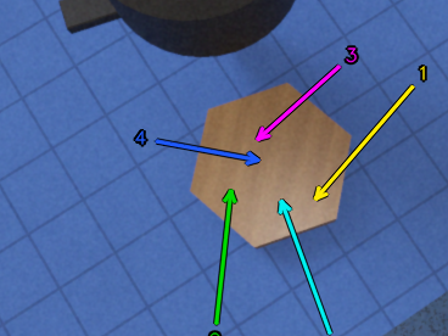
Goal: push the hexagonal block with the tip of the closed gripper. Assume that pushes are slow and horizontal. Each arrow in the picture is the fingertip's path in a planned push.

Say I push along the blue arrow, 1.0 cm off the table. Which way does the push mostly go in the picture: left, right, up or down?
right

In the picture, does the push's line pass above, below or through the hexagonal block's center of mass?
Through it

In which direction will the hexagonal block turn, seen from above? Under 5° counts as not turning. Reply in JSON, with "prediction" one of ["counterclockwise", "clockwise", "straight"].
{"prediction": "straight"}
